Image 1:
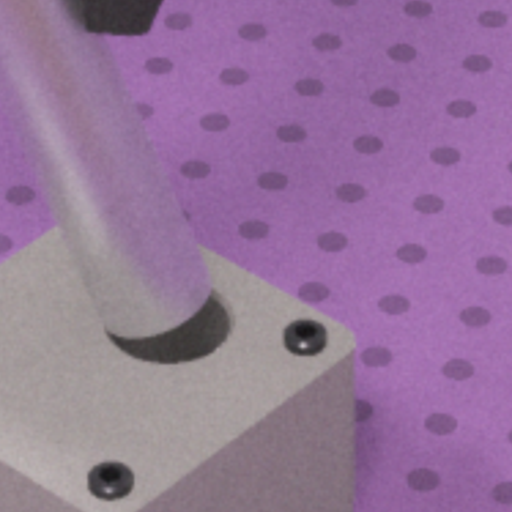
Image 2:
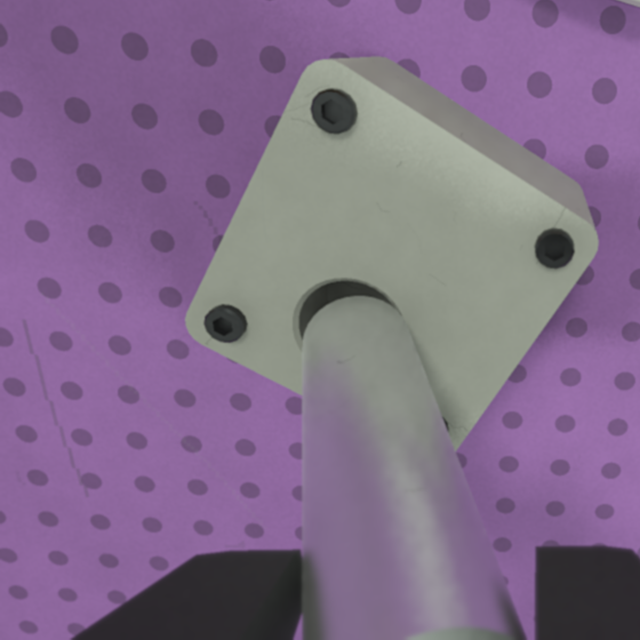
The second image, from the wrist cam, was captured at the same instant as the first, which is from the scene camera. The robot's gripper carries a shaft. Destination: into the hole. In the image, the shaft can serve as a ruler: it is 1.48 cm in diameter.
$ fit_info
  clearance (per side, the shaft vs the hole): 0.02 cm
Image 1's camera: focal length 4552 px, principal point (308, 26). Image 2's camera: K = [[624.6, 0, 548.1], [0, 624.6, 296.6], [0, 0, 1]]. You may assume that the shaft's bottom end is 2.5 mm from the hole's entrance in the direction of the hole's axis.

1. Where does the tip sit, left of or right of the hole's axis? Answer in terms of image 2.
right

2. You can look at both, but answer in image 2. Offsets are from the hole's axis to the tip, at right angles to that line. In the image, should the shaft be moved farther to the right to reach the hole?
No

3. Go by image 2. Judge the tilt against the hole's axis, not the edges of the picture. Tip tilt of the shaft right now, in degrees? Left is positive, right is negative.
+19.0°

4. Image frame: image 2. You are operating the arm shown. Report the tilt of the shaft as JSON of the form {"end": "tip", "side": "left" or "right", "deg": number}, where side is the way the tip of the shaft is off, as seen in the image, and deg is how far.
{"end": "tip", "side": "left", "deg": 19.0}

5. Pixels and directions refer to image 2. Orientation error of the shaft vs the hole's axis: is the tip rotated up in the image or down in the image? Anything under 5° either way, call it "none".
none

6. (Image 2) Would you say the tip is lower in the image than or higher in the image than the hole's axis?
lower

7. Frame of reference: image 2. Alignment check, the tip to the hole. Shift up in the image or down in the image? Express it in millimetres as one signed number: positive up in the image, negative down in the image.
1.0

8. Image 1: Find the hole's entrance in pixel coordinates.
(169, 320)

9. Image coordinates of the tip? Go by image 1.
(156, 298)

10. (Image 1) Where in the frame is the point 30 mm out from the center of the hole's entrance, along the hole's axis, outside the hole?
(165, 130)

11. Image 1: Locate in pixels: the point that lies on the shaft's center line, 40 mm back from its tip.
(42, 47)

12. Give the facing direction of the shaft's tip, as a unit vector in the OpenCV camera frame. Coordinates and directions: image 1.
[0.32, 0.78, 0.53]

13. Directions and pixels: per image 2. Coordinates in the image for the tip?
(357, 344)

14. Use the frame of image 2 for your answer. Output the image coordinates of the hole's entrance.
(349, 330)

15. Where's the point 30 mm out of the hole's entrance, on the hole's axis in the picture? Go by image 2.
(267, 454)

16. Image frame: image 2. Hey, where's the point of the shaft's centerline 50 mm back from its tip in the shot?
(410, 623)

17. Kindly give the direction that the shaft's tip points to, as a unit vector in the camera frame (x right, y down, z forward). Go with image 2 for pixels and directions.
[-0.34, -0.34, 0.87]

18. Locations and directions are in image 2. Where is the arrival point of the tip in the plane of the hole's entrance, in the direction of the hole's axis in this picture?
(362, 336)

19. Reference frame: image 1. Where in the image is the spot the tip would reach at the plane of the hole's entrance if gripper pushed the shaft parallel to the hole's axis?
(156, 314)
